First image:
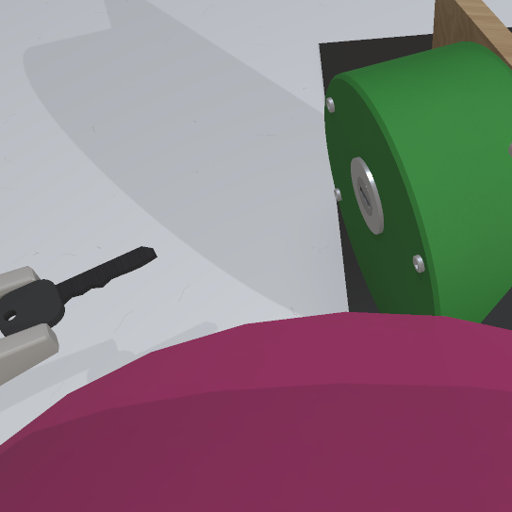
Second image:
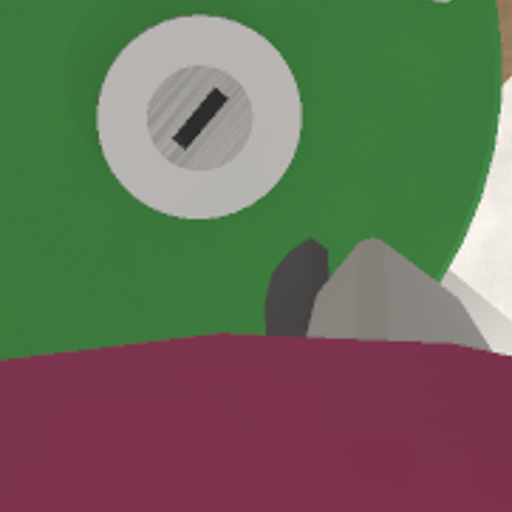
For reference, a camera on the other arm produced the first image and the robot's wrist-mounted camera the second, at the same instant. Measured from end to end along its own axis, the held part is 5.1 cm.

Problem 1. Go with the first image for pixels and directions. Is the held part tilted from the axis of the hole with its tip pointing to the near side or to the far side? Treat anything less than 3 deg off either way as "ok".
Far side

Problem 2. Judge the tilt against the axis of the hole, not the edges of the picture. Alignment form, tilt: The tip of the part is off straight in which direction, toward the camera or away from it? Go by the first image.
The tip is off straight by 4.8° away from the camera.

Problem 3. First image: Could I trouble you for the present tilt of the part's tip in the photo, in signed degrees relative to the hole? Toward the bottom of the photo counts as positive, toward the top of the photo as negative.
-7.9°

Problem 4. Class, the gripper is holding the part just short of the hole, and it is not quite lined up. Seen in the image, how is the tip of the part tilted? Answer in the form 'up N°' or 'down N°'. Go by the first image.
up 7.9°

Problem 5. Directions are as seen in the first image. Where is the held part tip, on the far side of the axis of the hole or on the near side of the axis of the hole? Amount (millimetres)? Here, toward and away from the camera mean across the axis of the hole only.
Near side, 2.9 mm

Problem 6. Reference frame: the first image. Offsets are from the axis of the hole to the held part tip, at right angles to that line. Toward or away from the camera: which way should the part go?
Away from the camera
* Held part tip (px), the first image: (155,252)
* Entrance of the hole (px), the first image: (364,196)
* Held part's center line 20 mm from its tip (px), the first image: (96,279)
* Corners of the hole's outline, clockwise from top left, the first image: (359,185), (369,203), (369,208), (360,190)
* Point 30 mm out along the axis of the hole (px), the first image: (284,221)
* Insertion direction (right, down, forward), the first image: [0.93, -0.30, 0.22]
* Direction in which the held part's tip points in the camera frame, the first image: [0.86, -0.43, 0.28]
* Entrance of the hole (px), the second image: (200,118)
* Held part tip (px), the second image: (289,267)
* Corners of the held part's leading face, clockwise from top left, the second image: (289,250), (306,263), (289,283), (272,271)
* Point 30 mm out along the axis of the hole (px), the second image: (217,157)
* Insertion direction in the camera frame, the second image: [-0.12, -0.18, 0.98]
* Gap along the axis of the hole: 74.3 mm
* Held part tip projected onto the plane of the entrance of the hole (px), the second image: (222,135)
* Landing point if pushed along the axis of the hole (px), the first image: (364,188)

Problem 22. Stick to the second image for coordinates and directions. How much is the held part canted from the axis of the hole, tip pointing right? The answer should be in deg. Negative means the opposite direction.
7.1

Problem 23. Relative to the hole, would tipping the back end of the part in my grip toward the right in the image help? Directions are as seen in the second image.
Yes
